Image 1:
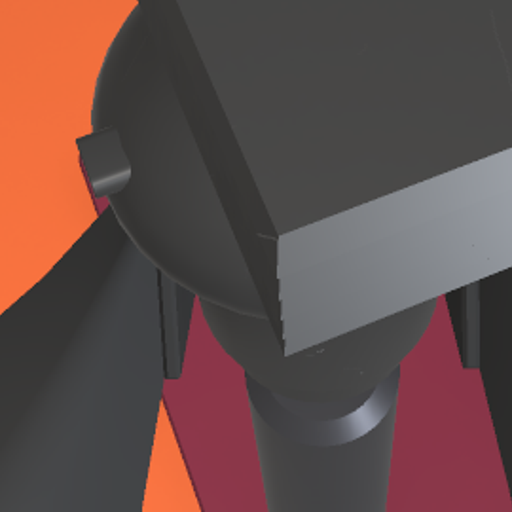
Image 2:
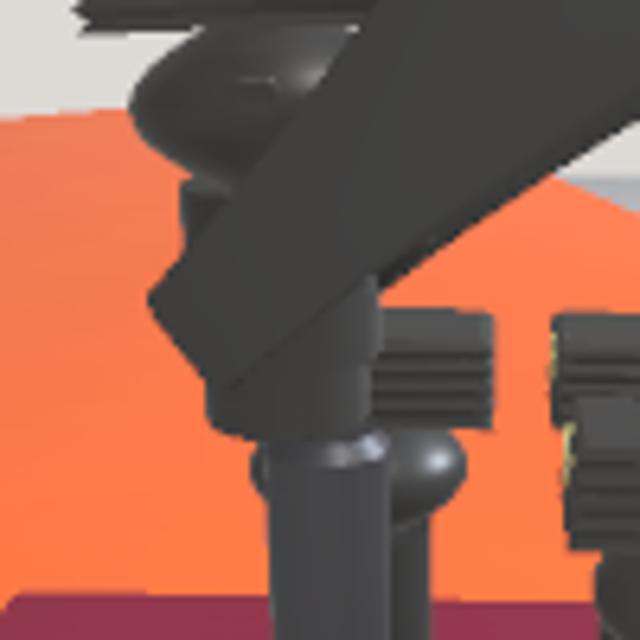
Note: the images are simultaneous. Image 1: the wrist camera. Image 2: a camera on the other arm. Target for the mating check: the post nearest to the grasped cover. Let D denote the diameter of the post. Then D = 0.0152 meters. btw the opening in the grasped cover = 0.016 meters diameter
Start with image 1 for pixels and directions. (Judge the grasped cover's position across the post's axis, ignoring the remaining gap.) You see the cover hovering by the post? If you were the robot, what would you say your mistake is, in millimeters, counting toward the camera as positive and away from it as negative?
-5.2 mm
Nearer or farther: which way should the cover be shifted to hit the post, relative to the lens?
Nearer
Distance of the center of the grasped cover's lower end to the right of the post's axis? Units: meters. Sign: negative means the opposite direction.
-0.0001
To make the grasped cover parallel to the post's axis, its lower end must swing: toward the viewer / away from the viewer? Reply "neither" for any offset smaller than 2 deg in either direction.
neither
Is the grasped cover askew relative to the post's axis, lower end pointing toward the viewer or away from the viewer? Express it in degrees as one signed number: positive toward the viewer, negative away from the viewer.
0
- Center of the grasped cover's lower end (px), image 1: [319, 307]
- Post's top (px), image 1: [321, 361]
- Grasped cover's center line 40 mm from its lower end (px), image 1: [311, 94]
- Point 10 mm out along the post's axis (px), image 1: [320, 322]
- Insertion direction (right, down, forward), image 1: [0.03, 0.56, 0.83]
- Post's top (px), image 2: [326, 430]
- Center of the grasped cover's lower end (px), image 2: [286, 416]
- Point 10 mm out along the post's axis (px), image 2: [323, 348]
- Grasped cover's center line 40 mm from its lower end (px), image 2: [274, 81]
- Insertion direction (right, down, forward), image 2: [0.03, 0.89, 0.46]
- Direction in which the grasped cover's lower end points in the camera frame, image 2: [0.03, 0.89, 0.46]
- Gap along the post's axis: 0.0010 m
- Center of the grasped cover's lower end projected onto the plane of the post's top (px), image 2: [286, 424]
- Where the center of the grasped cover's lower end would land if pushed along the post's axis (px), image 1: [319, 311]
